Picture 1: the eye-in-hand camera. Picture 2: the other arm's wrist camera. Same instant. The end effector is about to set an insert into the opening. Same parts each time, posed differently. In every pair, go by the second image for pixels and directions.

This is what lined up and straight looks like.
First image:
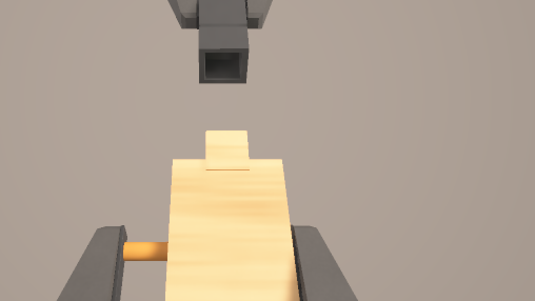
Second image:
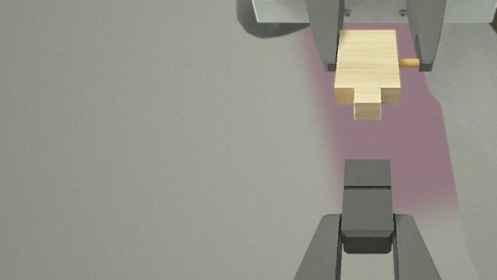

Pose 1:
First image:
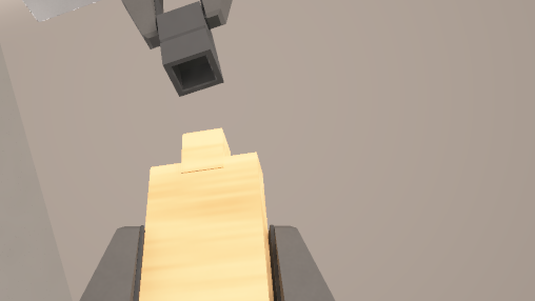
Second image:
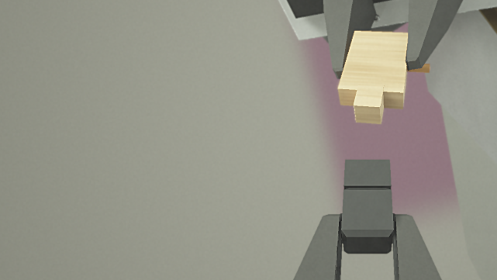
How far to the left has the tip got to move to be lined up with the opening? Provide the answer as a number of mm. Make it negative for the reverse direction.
0.0
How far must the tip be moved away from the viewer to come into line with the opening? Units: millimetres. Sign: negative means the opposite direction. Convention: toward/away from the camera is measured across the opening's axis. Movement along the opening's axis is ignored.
0.1
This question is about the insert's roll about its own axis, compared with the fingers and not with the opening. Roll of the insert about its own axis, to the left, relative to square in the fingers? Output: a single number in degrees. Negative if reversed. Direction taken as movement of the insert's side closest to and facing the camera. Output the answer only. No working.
-14
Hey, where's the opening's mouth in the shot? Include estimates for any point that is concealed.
[367, 172]
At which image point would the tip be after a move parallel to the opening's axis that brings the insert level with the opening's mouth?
[367, 171]

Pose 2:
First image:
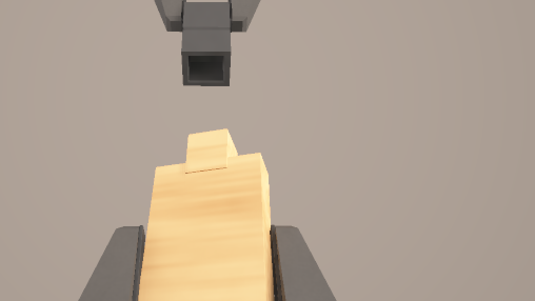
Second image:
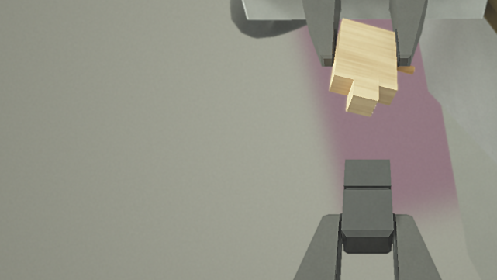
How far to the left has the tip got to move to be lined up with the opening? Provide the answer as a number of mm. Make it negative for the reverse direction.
-2.1
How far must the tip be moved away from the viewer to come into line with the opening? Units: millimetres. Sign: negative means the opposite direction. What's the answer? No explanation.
1.7
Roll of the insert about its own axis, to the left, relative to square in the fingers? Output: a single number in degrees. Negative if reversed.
-17
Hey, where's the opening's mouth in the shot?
[367, 172]
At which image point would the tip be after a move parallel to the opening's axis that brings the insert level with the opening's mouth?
[361, 169]
